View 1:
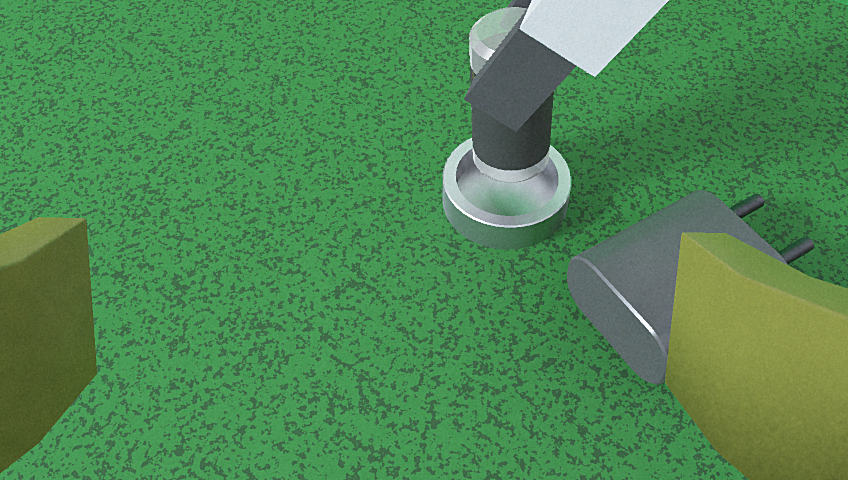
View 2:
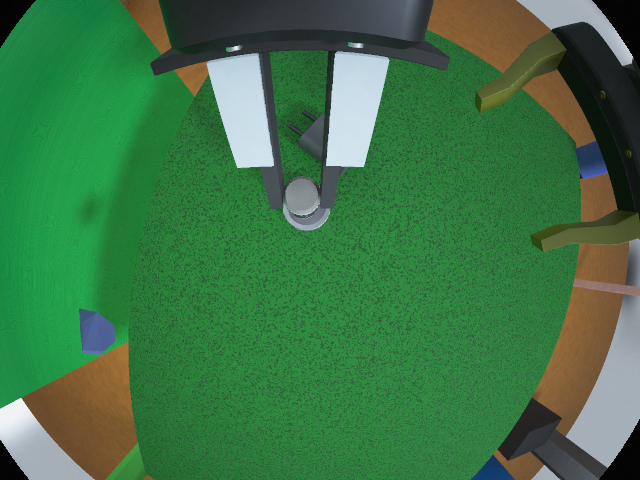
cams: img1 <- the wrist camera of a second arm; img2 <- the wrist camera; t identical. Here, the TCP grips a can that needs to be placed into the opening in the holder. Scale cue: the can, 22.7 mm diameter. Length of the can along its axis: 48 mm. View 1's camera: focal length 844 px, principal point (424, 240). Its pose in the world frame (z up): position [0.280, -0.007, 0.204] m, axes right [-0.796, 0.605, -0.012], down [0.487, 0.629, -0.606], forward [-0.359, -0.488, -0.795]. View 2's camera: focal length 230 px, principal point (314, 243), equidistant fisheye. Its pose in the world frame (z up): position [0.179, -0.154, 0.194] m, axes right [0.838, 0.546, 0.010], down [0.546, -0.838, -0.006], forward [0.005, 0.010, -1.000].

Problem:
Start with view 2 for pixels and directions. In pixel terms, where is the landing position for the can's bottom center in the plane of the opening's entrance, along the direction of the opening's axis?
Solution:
(303, 205)
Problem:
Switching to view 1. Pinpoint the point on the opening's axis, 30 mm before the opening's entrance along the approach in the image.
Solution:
(514, 103)
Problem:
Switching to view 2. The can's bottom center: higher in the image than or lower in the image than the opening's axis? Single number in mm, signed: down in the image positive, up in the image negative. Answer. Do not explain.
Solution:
0
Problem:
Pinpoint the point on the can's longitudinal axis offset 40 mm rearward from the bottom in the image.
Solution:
(301, 196)
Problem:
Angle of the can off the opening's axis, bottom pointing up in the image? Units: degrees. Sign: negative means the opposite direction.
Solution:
3
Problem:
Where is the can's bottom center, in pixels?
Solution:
(303, 204)
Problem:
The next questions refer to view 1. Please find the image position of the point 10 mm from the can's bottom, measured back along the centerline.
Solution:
(511, 135)
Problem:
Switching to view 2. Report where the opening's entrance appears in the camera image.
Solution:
(306, 205)
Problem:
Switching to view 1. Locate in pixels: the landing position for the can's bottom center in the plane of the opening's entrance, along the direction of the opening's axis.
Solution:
(509, 171)
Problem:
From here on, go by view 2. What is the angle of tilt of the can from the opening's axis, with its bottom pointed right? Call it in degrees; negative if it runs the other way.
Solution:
-1
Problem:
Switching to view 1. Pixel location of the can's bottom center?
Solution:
(510, 158)
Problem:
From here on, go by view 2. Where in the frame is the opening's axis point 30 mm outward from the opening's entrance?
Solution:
(305, 198)
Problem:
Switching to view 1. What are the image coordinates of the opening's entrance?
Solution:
(507, 176)
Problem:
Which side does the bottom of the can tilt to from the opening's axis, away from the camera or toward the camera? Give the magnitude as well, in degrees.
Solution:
0°
